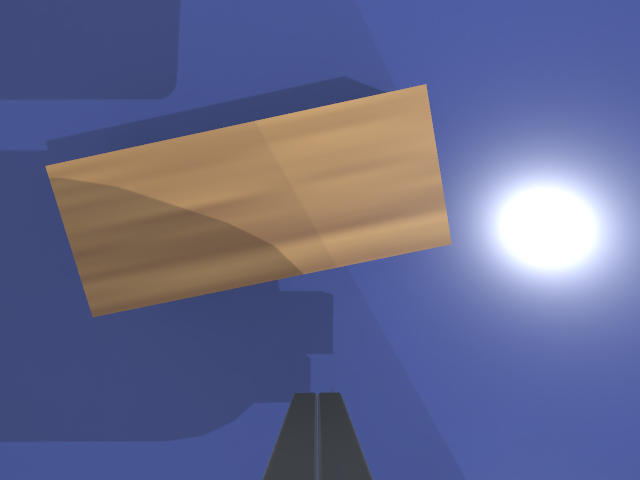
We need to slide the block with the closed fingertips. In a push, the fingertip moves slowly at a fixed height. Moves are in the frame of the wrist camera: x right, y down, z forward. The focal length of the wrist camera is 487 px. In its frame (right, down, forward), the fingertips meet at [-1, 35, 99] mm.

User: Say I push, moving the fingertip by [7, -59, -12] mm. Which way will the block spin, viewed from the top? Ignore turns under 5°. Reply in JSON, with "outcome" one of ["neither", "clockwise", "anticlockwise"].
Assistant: {"outcome": "anticlockwise"}

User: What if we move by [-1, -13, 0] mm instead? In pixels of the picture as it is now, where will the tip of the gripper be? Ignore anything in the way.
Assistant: [312, 347]
